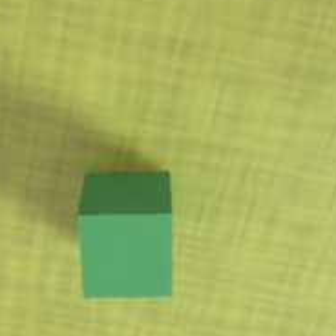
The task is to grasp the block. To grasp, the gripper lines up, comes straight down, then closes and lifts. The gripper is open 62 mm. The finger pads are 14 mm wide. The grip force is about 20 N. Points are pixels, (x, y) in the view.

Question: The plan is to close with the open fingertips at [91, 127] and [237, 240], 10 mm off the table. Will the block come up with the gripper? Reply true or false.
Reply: false
